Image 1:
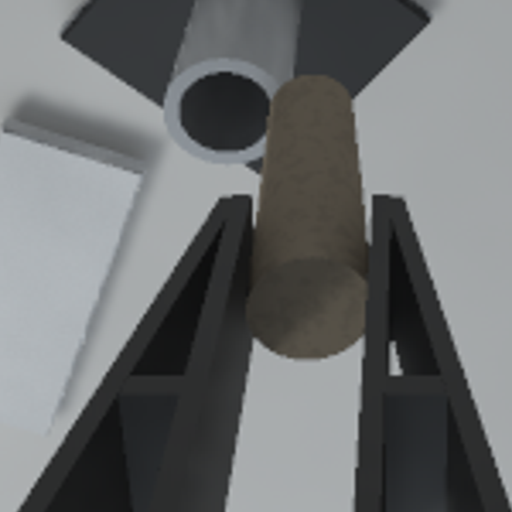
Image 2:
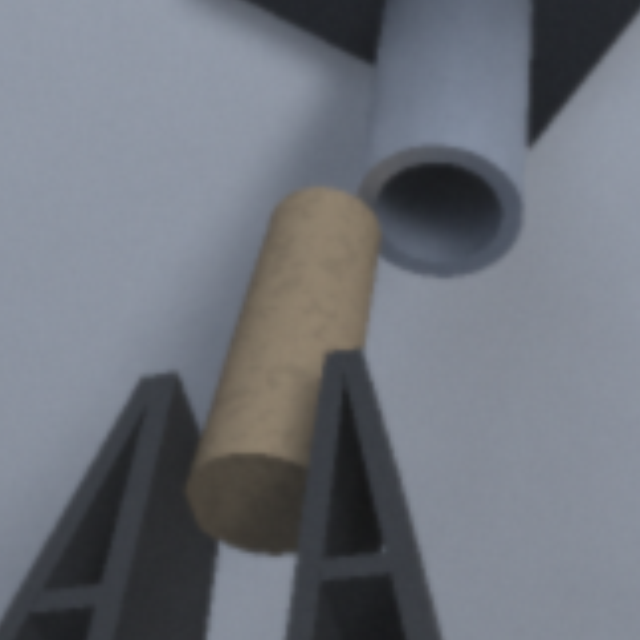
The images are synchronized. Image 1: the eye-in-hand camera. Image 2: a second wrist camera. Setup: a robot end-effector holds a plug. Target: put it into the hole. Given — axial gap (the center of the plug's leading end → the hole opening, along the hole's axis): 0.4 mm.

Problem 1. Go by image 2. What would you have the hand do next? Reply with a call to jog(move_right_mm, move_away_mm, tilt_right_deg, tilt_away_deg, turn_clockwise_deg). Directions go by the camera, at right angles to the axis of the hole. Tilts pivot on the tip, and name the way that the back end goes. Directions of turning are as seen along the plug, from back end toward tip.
jog(11.4, -4.1, 2, -2, 0)
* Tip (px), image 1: [311, 110]
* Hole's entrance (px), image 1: [225, 112]
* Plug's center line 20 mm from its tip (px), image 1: [311, 202]
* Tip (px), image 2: [325, 231]
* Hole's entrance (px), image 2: [438, 213]
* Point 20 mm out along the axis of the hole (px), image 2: [425, 344]
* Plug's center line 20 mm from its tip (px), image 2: [293, 365]
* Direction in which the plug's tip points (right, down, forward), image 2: [0.12, -0.63, 0.77]
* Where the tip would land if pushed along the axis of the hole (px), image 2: [325, 228]
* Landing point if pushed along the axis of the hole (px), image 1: [311, 108]
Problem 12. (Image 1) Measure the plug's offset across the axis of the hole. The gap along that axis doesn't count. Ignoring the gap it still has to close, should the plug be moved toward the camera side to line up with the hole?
No
